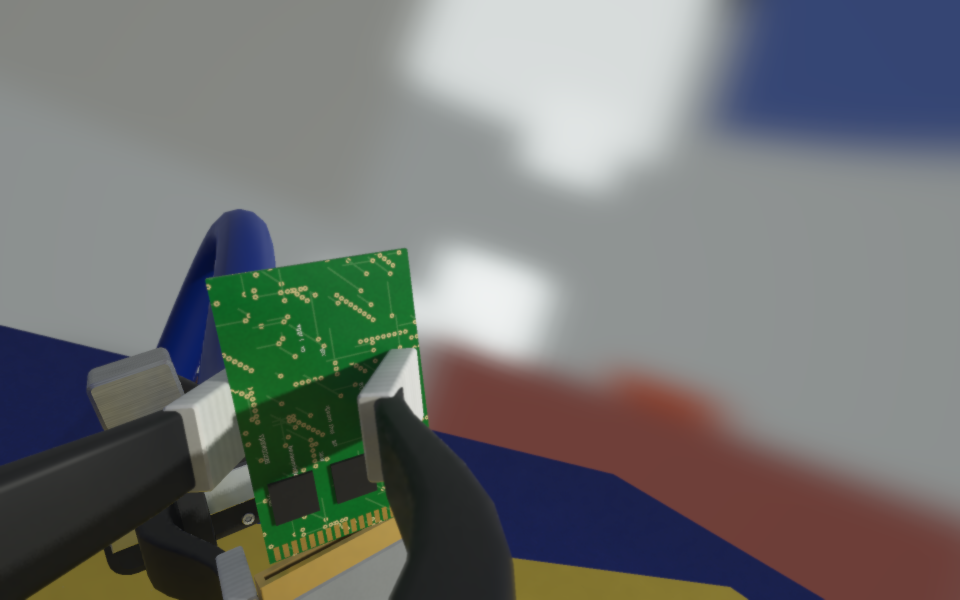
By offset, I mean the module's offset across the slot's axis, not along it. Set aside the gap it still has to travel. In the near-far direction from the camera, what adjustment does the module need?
Move it farther from the camera.
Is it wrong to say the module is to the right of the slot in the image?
No
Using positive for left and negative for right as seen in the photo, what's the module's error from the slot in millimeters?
-2 mm
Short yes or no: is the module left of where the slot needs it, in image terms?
No
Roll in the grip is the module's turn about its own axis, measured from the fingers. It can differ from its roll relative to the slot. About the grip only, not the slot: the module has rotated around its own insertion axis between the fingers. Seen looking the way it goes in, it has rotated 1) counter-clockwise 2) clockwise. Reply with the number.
1
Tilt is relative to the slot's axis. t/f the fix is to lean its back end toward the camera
false
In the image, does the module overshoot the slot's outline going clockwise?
Yes.
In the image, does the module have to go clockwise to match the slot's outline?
No.
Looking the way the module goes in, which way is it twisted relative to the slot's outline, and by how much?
Clockwise, 12°
